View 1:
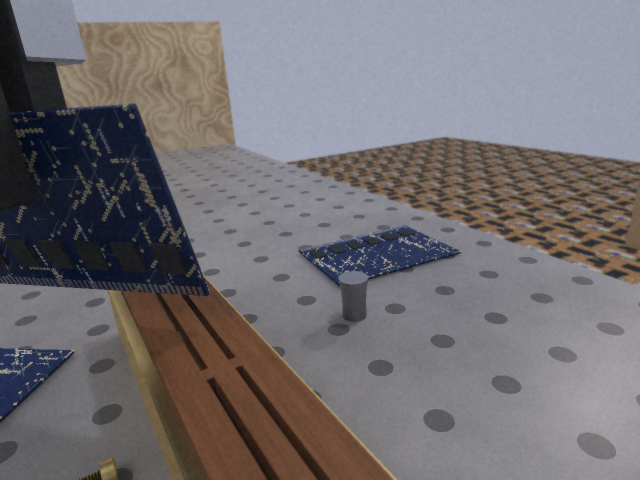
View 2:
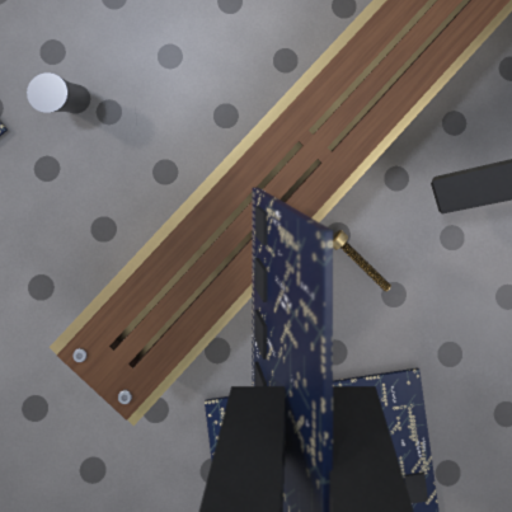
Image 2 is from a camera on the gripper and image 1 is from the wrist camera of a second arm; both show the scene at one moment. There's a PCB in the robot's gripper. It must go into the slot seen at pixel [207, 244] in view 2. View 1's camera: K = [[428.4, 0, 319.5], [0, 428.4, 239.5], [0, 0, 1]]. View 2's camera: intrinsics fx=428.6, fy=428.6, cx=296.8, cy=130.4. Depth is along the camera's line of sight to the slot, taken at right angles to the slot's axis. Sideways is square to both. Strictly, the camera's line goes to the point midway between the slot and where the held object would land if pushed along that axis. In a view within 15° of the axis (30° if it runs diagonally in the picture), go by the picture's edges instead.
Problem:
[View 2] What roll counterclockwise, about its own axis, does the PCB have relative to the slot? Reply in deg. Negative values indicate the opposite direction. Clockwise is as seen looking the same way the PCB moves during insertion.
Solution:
43
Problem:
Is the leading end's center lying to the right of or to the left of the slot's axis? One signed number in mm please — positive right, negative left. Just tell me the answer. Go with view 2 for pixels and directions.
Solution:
23.4
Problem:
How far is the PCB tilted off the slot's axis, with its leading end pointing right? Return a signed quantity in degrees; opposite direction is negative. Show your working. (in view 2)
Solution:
Leading end at (254, 337)
50 mm back along its center line: (305, 460)
If it were straight, that would be at (234, 463)
The difference has a component of 68.0 px right
At about 5.54 px/mm, that's 68.0 / 5.54 = 12.3 mm
Its rear end leans asin(12.3 / 50) = 14° that way, so its leading end points left
Answer: -14
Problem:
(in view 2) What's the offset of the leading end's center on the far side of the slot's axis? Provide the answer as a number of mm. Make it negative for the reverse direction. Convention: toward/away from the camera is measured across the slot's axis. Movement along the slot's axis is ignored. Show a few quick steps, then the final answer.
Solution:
View 2: leading end at (254, 337), slot at (207, 244)
View 1: leading end at (95, 287), slot at (187, 299)
Let g be the gap along the axis, d the offset away from view 2's camera, and s the offset to the right in view 2
s ≈ 23.4 mm
In view 2 it looks 12.6 mm out along the axis: 0.28 g + 0.92 d - 0.28 s = 12.6
In view 1 it looks 10.9 mm out along the axis: 0.89 g + 0.37 d - 0.25 s = 10.9
Solving: g = 11.6 mm, d = 17.3 mm
Answer: 17.3
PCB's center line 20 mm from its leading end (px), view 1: (67, 241)
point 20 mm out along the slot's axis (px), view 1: (178, 250)
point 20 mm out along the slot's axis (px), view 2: (194, 261)
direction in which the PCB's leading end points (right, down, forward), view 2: [-0.28, 0.01, 0.96]
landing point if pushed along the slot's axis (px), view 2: (256, 321)
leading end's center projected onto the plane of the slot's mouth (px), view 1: (103, 316)
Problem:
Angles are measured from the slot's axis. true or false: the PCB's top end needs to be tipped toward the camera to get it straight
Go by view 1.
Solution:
false
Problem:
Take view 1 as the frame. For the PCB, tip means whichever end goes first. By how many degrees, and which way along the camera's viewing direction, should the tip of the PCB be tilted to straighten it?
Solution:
11° toward the camera
